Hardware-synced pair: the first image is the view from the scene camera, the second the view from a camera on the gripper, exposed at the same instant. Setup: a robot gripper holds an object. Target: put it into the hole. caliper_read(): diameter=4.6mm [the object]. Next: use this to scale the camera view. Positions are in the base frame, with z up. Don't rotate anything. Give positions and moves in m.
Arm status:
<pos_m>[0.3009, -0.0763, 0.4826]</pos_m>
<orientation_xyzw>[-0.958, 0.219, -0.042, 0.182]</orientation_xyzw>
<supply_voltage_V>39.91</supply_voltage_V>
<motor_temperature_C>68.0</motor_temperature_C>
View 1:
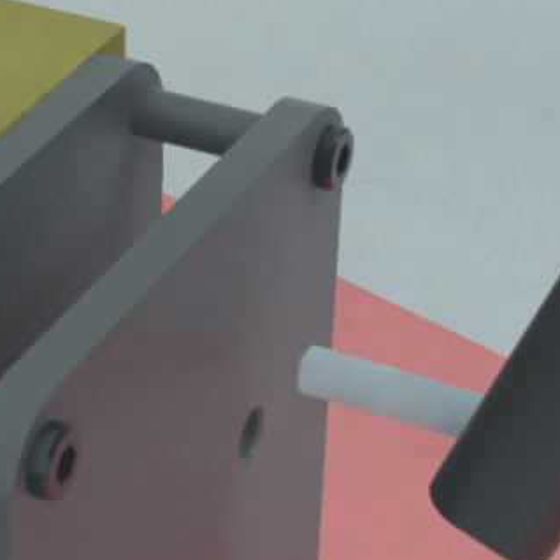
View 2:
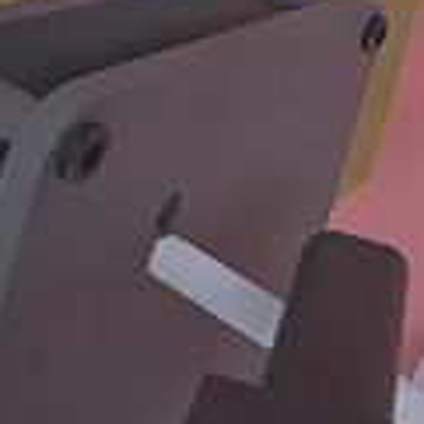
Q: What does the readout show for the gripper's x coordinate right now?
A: 0.3009

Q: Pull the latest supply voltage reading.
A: 39.91 V
